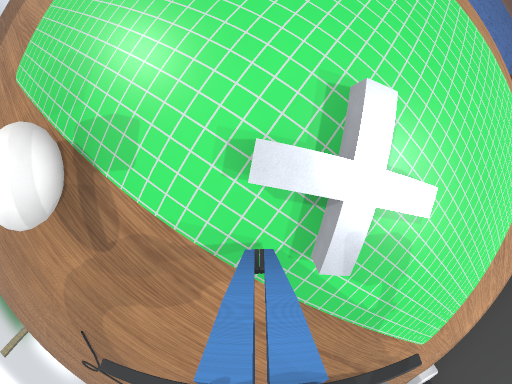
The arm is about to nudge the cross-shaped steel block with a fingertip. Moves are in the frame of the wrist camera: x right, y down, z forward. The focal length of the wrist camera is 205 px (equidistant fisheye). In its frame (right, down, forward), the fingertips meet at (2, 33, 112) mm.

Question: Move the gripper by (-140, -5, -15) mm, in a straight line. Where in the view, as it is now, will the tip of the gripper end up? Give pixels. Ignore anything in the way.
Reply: (61, 232)

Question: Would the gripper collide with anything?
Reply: No.

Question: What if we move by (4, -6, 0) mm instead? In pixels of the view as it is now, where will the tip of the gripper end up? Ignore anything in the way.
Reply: (265, 241)
